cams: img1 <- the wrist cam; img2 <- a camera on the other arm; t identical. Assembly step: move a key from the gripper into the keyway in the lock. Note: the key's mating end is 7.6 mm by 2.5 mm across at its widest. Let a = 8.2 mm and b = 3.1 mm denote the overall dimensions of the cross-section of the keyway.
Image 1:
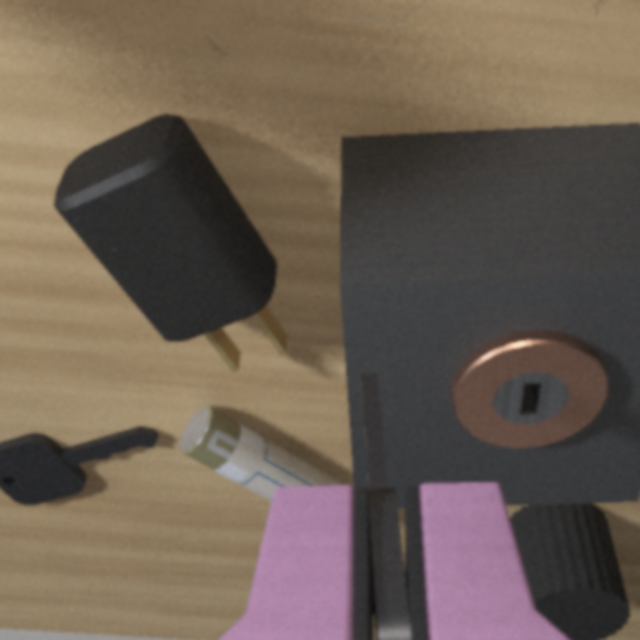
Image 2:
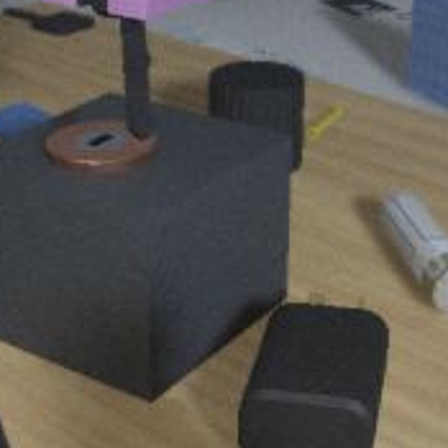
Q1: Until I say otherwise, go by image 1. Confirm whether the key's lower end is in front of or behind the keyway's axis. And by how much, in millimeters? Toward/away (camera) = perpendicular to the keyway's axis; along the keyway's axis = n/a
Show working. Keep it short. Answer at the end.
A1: Image 1: leading end at [368, 378], keyway at [530, 398]
Image 2: leading end at [143, 138], keyway at [101, 140]
Let g be the gap along the axis, d the offset away from image 1's camera, and s the offset to the right in image 1
s ≈ -26.4 mm
In image 1 it looks -7.8 mm out along the axis: 0.73 g + 0.68 d + 0.07 s = -7.8
In image 2 it looks 0.0 mm out along the axis: 0.93 g + 0.31 d + 0.2 s = 0.0
Solving: g = 13.4 mm, d = -23.1 mm
=> in front, 23.1 mm

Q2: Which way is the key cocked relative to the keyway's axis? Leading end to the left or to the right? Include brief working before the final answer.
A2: Leading end at [368, 378]
30 mm back along its center line: [382, 537]
If it were straight, that would be at [372, 537]
The difference has a component of 9.9 px to the right
At about 7.5 px/mm, that's 9.9 / 7.5 = 1.3 mm
Its back end leans asin(1.3 / 30) = 2° that way, so its leading end points to the left
=> left

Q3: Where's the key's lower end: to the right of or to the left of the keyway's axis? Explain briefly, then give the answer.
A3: Leading end at [368, 378], keyway at [530, 398]
Gap along the axis ≈ 13.6 mm
Pushed straight in, it lands at [367, 321]
Its miss has a component of 152.3 px to the left
Scale that way ≈ 5.78 px/mm
Offset = 152.3 / 5.78 = 26.3 mm
=> left
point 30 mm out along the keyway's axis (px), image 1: [558, 535]
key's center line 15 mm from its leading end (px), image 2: [139, 72]
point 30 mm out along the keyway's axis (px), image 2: [96, 24]
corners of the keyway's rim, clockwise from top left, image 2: [85, 144], [106, 133], [116, 136], [95, 146]
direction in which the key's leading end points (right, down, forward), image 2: [0.03, 0.91, 0.41]
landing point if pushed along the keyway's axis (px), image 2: [145, 195]

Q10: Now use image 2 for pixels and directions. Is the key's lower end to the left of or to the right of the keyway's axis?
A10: right
